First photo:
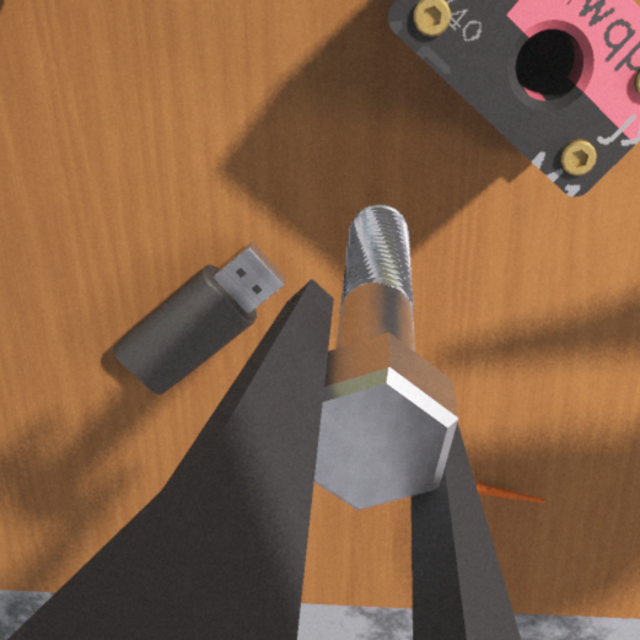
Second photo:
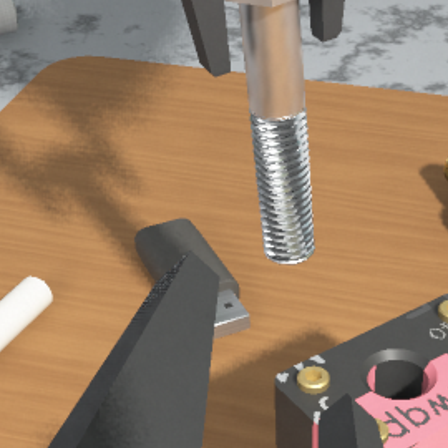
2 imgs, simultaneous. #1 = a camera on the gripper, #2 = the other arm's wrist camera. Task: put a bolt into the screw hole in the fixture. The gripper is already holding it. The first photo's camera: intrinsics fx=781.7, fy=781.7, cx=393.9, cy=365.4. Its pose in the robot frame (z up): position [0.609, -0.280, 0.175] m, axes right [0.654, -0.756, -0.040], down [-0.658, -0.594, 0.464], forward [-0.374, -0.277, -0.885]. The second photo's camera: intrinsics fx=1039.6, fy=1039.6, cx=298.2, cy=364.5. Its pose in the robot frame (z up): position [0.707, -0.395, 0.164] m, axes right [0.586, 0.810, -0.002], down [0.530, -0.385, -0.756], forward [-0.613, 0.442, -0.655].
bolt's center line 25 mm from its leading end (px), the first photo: [377, 297]

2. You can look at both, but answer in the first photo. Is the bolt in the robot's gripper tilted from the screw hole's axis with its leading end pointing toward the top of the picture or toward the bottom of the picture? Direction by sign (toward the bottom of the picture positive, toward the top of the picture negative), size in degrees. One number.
-3

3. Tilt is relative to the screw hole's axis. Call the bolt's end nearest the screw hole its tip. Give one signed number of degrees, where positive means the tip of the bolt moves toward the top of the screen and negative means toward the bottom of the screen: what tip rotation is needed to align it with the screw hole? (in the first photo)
-3

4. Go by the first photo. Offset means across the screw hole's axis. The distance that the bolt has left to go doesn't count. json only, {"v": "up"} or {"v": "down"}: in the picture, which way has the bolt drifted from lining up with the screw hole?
{"v": "down"}

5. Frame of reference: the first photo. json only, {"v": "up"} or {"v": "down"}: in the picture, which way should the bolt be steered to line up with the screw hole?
{"v": "up"}
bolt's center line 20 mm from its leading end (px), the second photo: [281, 159]
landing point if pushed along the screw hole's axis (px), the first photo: [380, 225]
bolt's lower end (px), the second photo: [289, 250]
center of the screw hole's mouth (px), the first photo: [550, 66]
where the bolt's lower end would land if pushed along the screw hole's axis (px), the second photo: [289, 265]
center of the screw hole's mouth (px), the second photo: [398, 373]
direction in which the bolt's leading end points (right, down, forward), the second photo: [0.06, 0.73, 0.68]
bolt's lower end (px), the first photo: [379, 232]
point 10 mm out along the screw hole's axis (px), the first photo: [560, 75]

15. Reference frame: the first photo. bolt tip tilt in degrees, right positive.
-3
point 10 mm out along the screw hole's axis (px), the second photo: [402, 328]

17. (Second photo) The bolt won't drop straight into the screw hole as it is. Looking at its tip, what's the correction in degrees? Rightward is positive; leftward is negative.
-3°

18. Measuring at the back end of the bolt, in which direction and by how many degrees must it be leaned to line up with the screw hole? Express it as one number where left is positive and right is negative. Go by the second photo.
-3°
